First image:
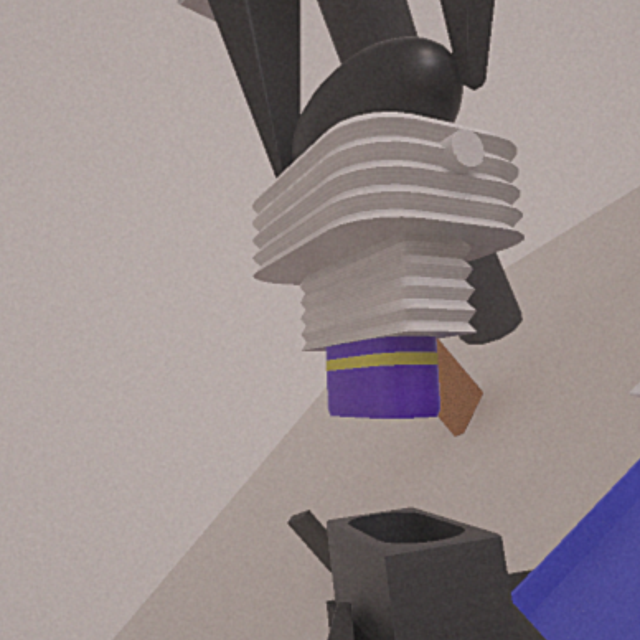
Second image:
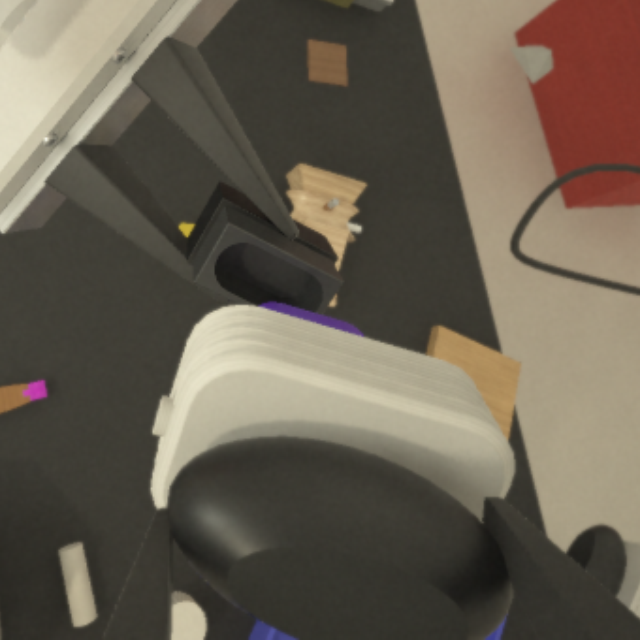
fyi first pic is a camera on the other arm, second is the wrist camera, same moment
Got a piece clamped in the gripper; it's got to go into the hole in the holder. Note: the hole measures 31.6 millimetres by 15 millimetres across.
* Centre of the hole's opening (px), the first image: (401, 525)
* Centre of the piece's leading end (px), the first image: (380, 416)
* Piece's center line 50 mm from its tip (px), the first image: (369, 179)
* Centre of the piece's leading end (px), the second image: (304, 335)
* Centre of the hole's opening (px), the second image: (269, 282)
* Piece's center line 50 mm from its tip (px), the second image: (328, 486)
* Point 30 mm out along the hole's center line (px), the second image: (285, 337)
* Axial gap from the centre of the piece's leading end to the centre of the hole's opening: 20 mm
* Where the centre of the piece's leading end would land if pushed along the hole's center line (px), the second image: (291, 299)
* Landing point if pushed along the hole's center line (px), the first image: (393, 518)
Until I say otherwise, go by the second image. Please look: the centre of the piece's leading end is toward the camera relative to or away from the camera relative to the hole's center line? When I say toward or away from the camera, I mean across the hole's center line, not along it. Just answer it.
Away
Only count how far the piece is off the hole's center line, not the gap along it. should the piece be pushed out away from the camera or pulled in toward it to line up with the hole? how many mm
pulled in toward the camera, 7 mm
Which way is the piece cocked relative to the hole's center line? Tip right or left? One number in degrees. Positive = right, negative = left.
5
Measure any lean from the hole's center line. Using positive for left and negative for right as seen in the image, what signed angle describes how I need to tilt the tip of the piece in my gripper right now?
5°
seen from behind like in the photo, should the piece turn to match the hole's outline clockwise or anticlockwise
clockwise
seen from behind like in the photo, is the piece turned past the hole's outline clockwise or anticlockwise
anticlockwise
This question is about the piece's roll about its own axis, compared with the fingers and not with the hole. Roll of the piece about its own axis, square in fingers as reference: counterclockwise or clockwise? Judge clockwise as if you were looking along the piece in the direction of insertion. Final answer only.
Clockwise
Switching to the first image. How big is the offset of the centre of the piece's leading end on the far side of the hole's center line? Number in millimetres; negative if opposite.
8
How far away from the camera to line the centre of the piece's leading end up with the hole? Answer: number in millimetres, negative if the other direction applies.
-8
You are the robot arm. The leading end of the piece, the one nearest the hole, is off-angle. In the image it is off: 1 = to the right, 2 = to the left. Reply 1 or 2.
2
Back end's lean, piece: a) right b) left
a
